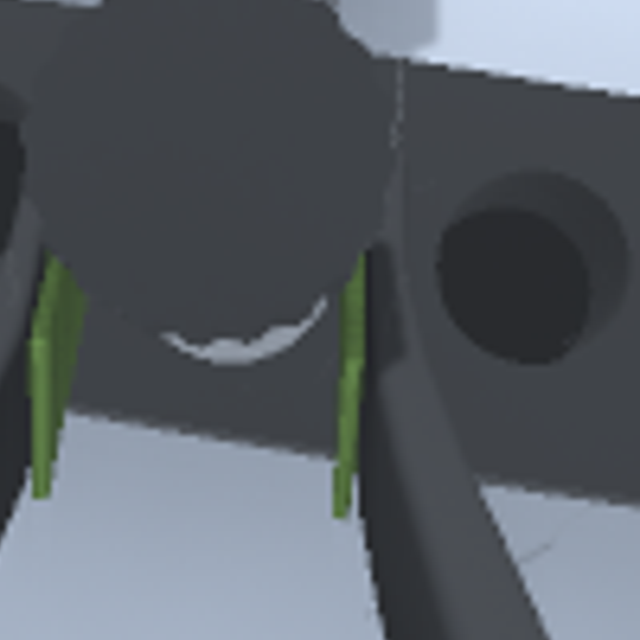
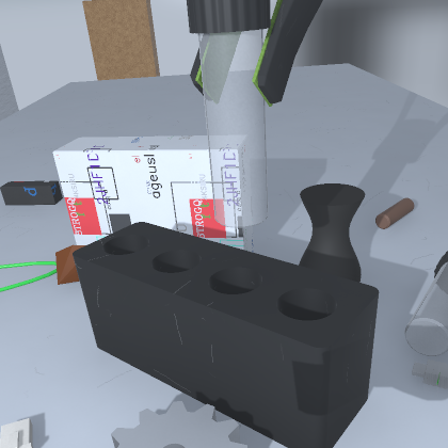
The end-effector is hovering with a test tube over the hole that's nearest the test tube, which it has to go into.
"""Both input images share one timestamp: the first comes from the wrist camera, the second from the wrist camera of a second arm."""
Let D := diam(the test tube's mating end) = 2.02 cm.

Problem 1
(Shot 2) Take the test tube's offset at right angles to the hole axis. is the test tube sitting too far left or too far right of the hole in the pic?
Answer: too far right
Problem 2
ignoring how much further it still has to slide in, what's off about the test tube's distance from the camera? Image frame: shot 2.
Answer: it's too far
